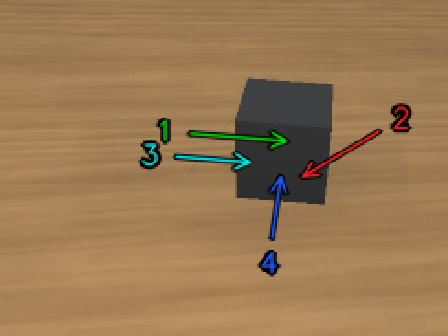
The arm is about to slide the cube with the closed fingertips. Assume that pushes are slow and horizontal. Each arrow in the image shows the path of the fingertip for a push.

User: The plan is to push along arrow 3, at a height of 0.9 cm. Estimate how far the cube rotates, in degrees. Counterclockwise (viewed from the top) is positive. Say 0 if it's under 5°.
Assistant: 16
